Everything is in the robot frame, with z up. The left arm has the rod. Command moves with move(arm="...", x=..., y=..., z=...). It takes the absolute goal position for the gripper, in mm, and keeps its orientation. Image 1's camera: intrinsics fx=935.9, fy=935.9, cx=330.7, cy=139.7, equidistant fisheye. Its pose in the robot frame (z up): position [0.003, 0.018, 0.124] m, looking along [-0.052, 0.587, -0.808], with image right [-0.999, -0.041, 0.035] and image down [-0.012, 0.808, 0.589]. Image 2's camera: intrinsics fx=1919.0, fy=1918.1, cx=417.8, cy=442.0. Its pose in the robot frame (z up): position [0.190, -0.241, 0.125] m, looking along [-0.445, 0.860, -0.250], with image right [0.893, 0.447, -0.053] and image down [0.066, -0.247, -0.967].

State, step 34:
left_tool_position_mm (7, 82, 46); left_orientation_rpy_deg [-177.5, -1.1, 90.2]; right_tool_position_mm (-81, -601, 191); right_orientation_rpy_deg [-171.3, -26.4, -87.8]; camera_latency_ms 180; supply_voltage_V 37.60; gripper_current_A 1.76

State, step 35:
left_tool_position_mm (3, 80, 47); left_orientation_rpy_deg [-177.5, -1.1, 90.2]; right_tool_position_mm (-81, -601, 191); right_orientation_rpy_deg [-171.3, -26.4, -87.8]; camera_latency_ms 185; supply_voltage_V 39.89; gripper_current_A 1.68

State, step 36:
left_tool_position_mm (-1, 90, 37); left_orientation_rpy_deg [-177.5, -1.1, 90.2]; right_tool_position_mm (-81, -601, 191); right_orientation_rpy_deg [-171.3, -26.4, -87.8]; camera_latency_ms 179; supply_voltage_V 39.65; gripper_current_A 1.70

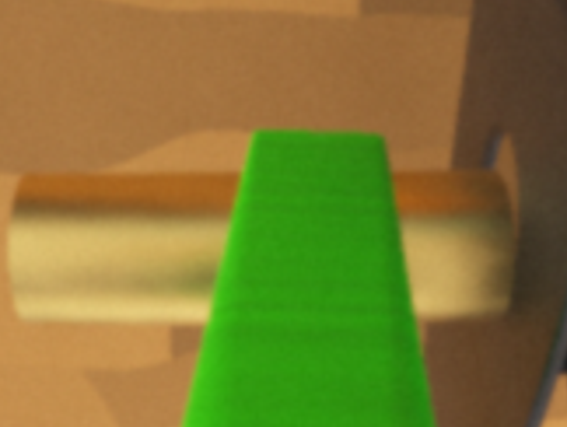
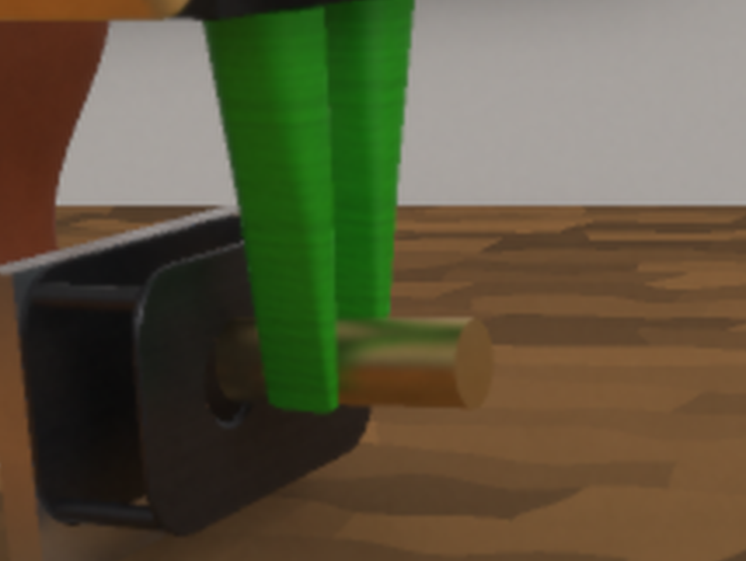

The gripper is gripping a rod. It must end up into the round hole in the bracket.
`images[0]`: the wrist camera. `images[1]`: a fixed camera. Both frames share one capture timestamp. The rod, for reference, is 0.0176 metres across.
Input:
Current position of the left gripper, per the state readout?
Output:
(-1, 90, 37)
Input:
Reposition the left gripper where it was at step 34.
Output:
move(arm="left", x=7, y=82, z=46)
